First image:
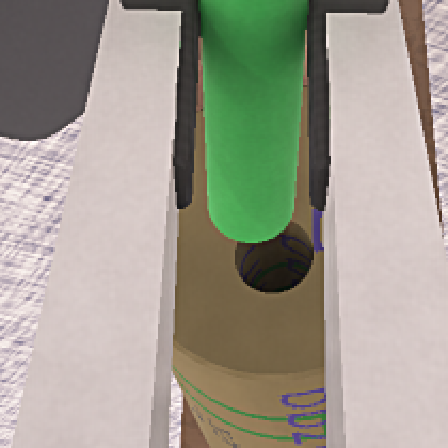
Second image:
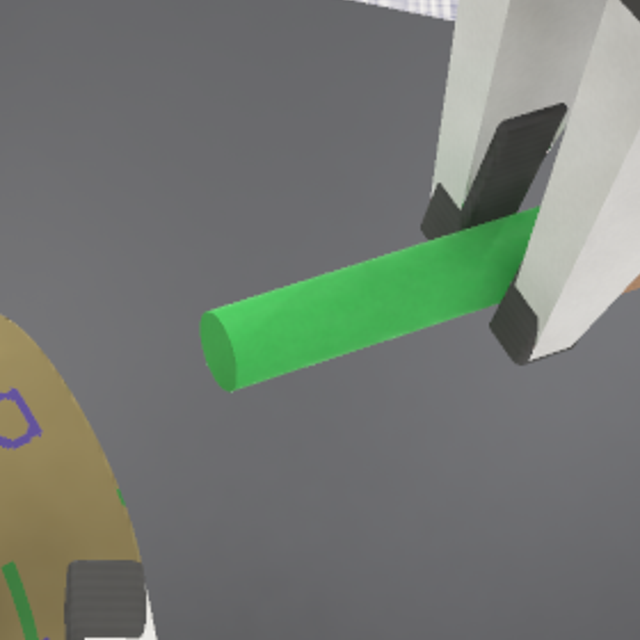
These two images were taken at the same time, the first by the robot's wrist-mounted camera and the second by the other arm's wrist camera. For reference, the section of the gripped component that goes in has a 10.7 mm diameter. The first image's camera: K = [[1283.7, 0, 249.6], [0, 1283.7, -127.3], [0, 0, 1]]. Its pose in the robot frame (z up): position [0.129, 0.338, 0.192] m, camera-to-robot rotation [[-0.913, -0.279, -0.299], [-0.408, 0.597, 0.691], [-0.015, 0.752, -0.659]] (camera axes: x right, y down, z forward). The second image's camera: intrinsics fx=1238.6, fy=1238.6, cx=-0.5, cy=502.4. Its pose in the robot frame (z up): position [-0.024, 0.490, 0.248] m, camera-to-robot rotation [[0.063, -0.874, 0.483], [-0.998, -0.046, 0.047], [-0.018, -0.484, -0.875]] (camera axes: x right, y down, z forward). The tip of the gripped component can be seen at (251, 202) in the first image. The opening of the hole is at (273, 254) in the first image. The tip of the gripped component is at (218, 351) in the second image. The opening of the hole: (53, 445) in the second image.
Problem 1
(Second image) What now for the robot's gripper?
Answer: Swing the gripped component's rear end 7° toward the top of the picture and 4° to the far side, pivoting on its tip. Move the gripped component 1.8 mm toward the bottom of the picture and 3.7 mm to the far side. Then guide it straight in.
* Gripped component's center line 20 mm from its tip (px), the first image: (252, 119)
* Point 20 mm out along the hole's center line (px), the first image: (254, 186)
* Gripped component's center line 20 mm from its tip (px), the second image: (358, 306)
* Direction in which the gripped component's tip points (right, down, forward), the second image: [-0.94, 0.31, -0.15]
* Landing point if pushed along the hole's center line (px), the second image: (55, 428)
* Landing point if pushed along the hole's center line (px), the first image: (274, 283)
